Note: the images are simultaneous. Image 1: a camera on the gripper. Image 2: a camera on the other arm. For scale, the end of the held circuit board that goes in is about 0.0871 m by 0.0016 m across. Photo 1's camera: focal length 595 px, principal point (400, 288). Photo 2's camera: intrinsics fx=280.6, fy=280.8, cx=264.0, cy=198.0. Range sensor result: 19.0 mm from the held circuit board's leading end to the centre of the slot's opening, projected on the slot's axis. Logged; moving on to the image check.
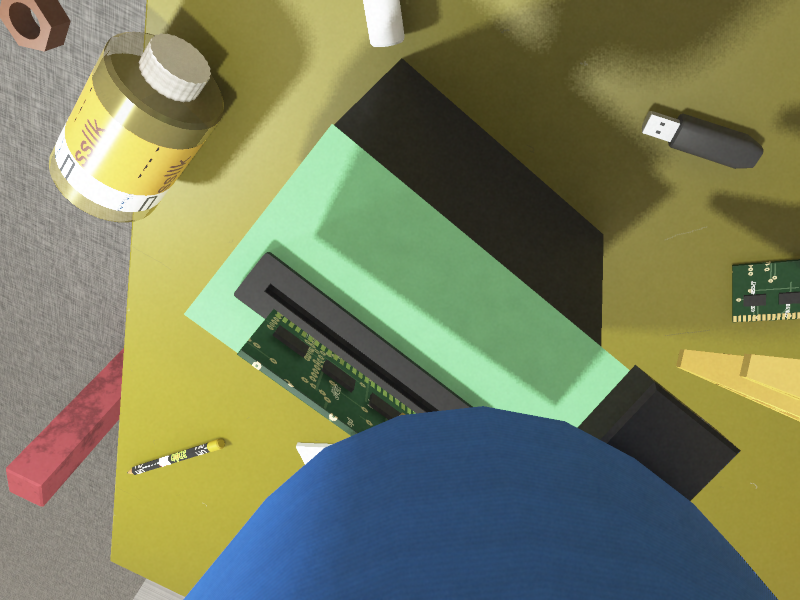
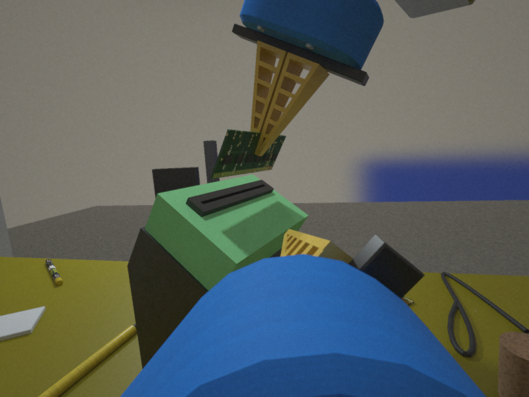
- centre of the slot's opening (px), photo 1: (388, 378)
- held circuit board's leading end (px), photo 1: (405, 408)
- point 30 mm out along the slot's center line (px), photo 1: (397, 416)
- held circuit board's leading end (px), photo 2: (246, 173)
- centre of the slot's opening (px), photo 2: (238, 192)
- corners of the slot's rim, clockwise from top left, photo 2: (201, 201), (263, 184), (265, 186), (204, 203)
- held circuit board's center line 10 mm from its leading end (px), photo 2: (251, 161)
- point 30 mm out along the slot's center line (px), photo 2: (255, 160)
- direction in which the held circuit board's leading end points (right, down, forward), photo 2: [-0.38, 0.86, 0.34]
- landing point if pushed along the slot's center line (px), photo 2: (236, 193)
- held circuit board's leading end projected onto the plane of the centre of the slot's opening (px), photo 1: (399, 385)
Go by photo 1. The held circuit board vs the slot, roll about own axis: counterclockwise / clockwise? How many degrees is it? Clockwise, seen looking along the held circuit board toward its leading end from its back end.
1 degree counterclockwise
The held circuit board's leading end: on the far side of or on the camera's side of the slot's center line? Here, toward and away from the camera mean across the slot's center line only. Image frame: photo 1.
far side
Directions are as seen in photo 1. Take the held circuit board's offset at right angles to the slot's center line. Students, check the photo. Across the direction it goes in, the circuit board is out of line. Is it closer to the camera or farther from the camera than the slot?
Farther
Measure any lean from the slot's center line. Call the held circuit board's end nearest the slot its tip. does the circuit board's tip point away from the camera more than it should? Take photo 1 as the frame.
no
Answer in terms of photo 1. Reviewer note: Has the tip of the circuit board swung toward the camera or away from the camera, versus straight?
The tip has swung 2° toward the camera.
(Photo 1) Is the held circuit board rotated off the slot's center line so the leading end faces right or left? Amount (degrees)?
6 degrees right
